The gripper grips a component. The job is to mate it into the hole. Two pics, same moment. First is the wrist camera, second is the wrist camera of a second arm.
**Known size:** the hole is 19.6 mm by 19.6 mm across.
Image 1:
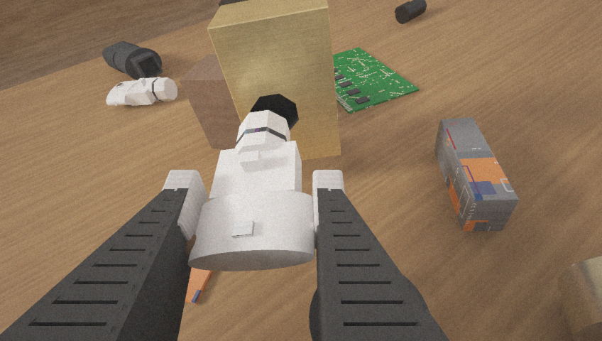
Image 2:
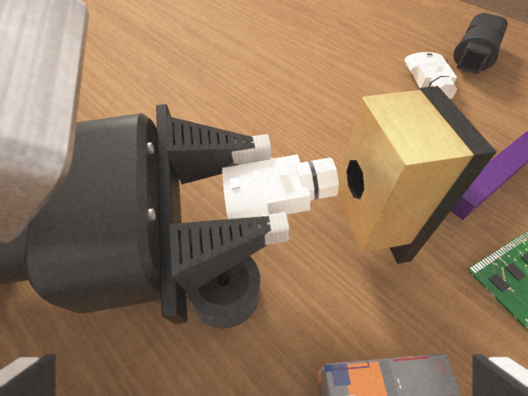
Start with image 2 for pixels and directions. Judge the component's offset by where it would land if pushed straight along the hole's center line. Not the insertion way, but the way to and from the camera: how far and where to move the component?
0.9 mm closer to the camera

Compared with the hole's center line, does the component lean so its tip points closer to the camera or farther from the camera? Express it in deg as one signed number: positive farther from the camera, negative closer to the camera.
-7

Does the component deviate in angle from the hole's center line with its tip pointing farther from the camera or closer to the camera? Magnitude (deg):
7 degrees closer

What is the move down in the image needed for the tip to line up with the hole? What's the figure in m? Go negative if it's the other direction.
0.0032

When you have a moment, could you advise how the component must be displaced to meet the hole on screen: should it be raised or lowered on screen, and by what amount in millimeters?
Lowered, 3.2 mm
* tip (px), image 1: (265, 128)
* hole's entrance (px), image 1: (274, 115)
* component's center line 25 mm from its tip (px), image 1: (259, 178)
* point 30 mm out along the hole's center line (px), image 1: (271, 162)
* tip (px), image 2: (333, 176)
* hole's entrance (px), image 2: (354, 179)
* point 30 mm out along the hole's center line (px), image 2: (297, 188)
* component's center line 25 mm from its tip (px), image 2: (284, 185)
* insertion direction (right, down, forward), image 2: [0.98, -0.15, 0.14]
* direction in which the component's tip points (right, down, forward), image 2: [0.98, -0.18, 0.02]
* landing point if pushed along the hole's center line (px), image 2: (353, 173)
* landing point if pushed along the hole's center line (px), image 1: (267, 113)

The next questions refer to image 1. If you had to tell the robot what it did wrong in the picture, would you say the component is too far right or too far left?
I'd say it's too far left.
